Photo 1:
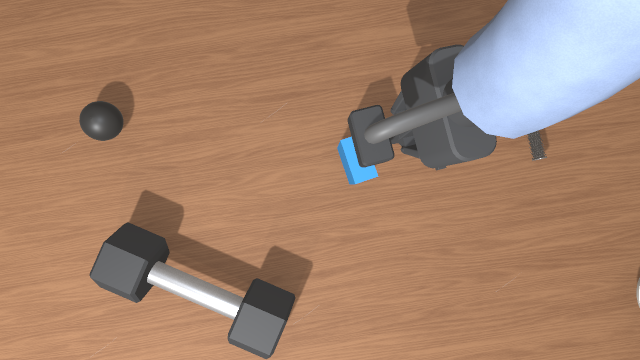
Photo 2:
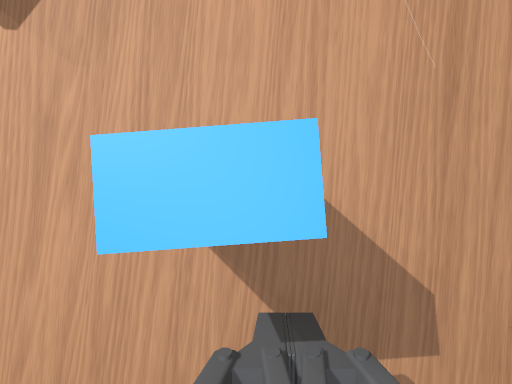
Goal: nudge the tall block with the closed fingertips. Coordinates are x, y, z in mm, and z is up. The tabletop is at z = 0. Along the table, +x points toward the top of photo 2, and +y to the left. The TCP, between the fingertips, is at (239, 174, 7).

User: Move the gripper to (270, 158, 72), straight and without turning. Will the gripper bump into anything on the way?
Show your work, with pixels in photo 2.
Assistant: Path of the gripper's tip: (285, 336) to (386, 311)
Height above the table: 7 mm to 72 mm
Nothing is in the way.
Answer: No.
